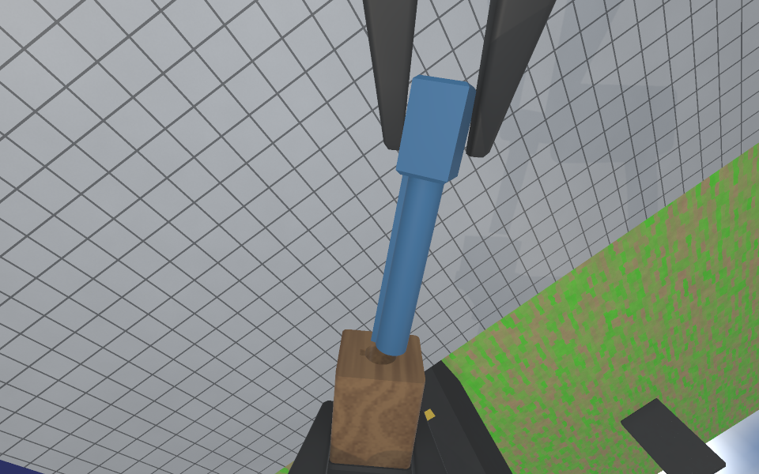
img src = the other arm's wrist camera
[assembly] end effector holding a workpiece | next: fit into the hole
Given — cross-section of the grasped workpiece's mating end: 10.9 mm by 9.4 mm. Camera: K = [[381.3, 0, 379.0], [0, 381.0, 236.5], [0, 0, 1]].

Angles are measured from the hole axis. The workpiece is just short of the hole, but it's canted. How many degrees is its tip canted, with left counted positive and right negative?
+4°
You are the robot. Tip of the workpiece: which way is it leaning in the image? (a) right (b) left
b
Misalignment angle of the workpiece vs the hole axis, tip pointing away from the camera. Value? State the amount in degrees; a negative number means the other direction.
-2
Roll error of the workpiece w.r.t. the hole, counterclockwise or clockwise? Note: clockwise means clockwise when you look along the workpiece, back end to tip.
Clockwise
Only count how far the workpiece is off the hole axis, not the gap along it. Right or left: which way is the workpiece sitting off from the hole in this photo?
right
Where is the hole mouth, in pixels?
(380, 353)
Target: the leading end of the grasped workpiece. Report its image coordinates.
(391, 345)
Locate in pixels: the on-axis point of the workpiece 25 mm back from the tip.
(406, 271)
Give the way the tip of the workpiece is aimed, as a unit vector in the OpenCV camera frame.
[-0.17, 0.93, 0.32]
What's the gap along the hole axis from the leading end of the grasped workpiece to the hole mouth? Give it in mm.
3.9 mm
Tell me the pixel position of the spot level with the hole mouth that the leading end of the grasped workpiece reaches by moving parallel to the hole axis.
(389, 356)
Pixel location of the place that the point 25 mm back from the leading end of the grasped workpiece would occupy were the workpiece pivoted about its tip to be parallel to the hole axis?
(400, 271)
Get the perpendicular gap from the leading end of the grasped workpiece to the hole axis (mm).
2.8
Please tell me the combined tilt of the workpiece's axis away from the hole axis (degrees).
4
